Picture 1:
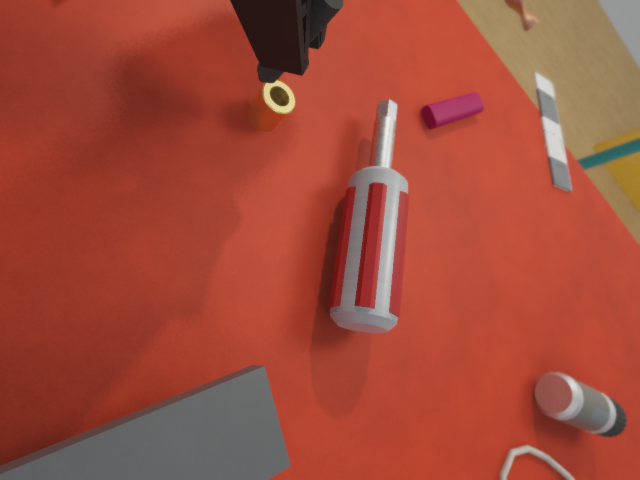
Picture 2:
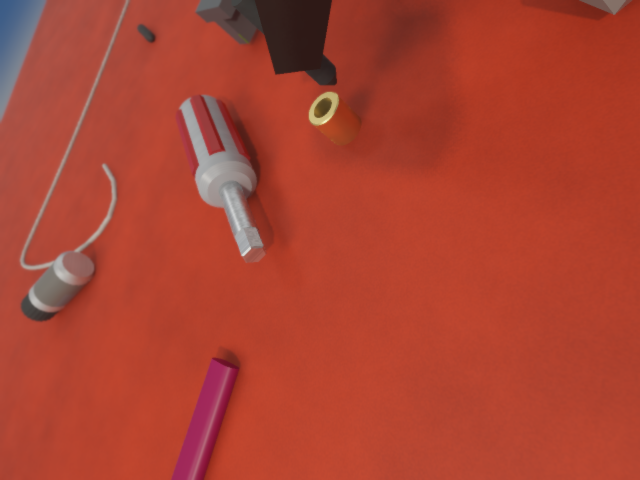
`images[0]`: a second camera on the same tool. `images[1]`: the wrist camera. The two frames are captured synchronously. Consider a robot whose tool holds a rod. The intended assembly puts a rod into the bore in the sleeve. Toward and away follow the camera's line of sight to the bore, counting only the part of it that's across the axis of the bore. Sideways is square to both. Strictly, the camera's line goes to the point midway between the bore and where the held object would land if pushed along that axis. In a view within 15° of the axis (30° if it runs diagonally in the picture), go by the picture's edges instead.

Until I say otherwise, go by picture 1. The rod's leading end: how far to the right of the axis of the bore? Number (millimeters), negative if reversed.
-8.3
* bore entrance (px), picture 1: [279, 96]
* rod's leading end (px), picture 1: [261, 80]
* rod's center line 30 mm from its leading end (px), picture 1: [307, 24]
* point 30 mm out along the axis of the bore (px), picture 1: [325, 45]
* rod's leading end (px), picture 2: [335, 83]
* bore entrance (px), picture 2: [322, 107]
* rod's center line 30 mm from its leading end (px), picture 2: [272, 23]
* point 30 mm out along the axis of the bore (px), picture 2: [261, 52]
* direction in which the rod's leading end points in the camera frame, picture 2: [0.63, 0.30, 0.71]
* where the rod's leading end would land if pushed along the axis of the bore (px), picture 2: [340, 88]
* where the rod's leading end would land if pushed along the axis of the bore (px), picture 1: [257, 84]

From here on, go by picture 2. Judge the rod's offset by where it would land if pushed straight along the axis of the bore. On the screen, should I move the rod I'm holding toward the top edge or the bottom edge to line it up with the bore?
bottom

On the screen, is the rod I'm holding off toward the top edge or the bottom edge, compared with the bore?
top
